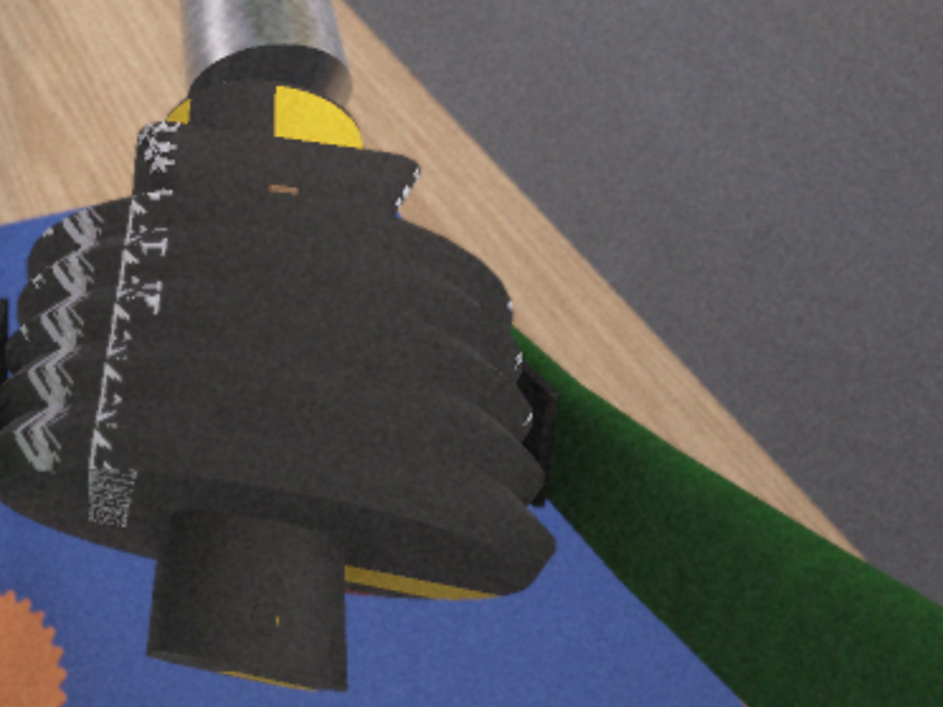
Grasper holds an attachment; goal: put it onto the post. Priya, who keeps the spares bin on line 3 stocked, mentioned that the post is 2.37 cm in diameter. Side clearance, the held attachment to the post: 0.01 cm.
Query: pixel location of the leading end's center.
[259, 141]
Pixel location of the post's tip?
[268, 98]
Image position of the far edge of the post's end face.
[274, 142]
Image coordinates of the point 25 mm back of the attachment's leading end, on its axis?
[252, 304]
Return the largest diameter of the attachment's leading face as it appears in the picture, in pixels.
198
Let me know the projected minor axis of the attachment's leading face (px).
114
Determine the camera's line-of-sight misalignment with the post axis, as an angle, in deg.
53
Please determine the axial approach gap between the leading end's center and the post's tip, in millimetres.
5.0
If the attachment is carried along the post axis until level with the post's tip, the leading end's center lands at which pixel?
[255, 113]
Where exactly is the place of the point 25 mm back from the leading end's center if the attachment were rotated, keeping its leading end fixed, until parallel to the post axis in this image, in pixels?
[283, 307]
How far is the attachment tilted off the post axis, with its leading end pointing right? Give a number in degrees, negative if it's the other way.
9
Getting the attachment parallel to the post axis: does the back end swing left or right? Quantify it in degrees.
9° right
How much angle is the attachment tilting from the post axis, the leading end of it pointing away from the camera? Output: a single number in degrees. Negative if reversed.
3
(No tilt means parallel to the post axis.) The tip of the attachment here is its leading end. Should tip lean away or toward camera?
toward
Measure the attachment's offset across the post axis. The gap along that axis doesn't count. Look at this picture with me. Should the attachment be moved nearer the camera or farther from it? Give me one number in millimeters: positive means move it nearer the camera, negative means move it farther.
+3.4 mm
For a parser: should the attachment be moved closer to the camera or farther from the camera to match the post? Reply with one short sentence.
It should be moved closer to the camera.
